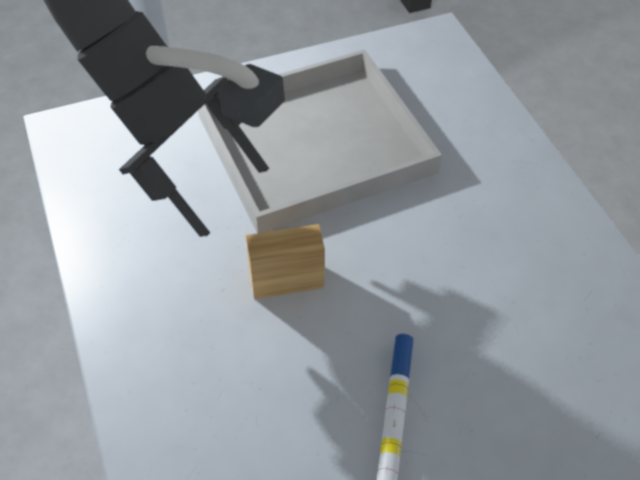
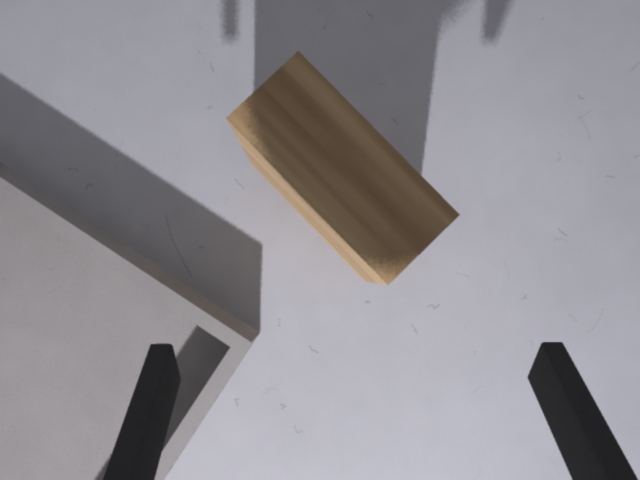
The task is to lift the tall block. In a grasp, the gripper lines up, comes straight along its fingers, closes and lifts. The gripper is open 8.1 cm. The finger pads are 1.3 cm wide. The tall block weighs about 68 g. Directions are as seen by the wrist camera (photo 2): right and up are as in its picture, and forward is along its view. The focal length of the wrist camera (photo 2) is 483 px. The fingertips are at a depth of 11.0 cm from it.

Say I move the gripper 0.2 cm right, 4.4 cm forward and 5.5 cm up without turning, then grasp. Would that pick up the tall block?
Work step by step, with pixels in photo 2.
Open fingertips: [223, 153] and [476, 154]
Their height above the table: 4.4 cm
Way in: clear.
The fingers overlap it by 2.8 cm from their tips.
Width at the pads: 5.0 cm
Once gripped, the pads press on it head-on.
Weight: about 68 g
Center of mass: [337, 185]
The pads can hold that.
Answer: Yes.
